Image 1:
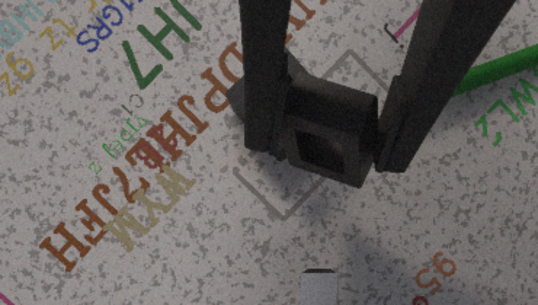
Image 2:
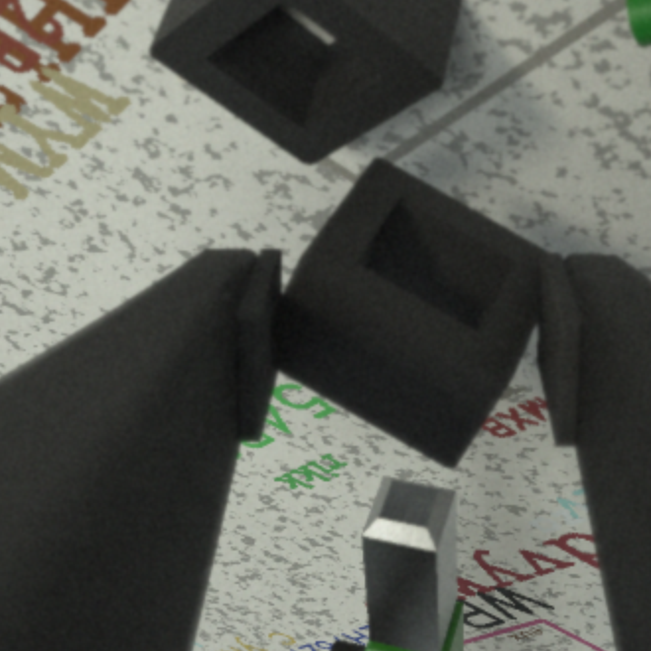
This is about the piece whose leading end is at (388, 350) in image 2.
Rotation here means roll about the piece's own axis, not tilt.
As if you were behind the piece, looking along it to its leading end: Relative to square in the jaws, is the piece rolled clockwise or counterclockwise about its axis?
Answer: clockwise
